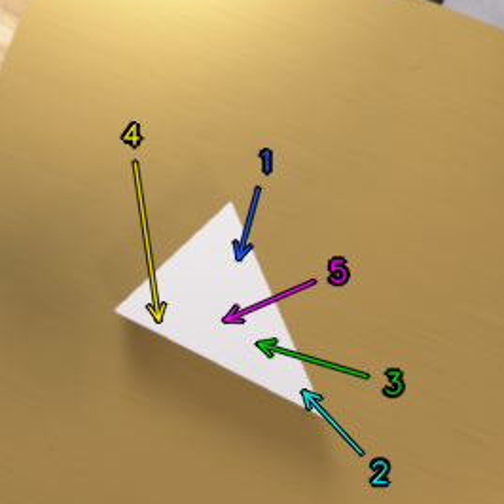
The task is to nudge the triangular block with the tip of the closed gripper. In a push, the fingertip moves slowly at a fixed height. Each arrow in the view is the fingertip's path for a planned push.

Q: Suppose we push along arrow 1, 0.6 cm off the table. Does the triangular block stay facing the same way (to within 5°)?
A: No.
